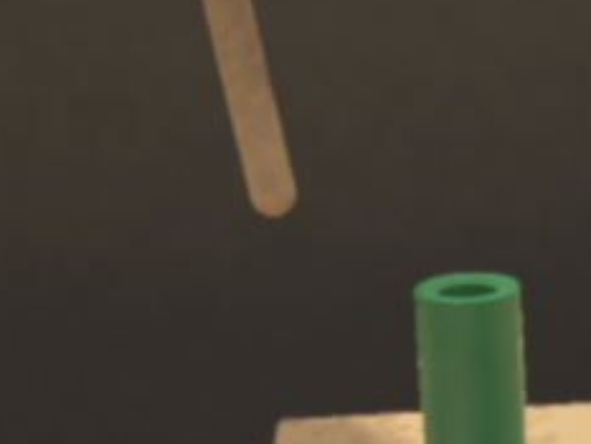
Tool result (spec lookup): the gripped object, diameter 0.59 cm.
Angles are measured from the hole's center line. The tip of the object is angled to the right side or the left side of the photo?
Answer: It is angled to the right side.

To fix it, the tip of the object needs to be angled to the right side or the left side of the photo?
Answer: It needs to be angled to the left side.

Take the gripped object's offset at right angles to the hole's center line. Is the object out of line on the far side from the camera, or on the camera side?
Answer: On the far side from the camera, 29.4 mm.

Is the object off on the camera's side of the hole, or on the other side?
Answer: the other side

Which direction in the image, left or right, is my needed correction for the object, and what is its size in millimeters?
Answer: Right, 23.3 mm
